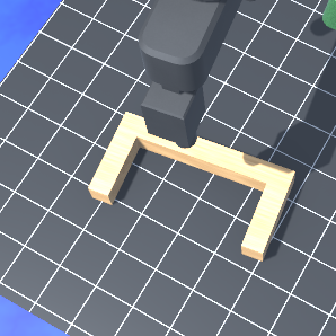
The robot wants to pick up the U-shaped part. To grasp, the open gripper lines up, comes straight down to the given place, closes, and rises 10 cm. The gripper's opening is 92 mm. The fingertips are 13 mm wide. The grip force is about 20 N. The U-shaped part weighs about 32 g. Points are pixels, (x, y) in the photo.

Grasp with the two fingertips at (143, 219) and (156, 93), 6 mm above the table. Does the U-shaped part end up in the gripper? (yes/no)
yes
